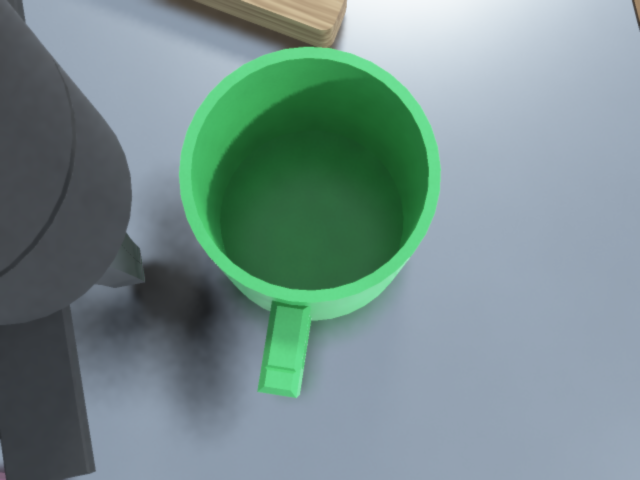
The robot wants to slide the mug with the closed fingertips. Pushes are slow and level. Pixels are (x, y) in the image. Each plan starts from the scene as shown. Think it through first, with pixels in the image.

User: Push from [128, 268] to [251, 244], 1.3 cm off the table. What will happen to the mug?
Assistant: Center of mass: [308, 219]
Looking along the push, its line passes 0.1 cm right of the center of mass.
That leaves almost no lever to turn it.
Answer: It slides along with almost no turn.

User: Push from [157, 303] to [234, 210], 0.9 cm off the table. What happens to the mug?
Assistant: Center of mass: [308, 219]
Looking along the push, its line passes 2.7 cm left of the center of mass.
Pushing on the left turns it clockwise.
Answer: It slides, and turns clockwise by about 25° (seen from above).

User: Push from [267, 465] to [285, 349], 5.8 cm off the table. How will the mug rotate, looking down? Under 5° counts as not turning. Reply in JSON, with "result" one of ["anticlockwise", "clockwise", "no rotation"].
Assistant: Center of mass: [308, 219]
The line of the push goes through the center of mass.
That leaves almost no lever to turn it.
Answer: {"result": "no rotation"}

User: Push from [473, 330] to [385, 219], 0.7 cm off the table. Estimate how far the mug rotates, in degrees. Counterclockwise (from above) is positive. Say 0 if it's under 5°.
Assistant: Center of mass: [308, 219]
Looking along the push, its line passes 2.6 cm right of the center of mass.
Pushing on the right turns it counterclockwise.
Answer: 29

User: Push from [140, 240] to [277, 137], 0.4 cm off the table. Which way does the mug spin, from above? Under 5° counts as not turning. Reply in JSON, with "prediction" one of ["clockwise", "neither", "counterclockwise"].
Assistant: Center of mass: [308, 219]
Looking along the push, its line passes 3.8 cm left of the center of mass.
Pushing on the left turns it clockwise.
Answer: {"prediction": "clockwise"}

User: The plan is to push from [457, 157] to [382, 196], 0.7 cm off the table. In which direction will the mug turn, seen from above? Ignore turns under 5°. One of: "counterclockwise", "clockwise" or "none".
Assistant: Center of mass: [308, 219]
The line of the push goes through the center of mass.
That leaves almost no lever to turn it.
Answer: none
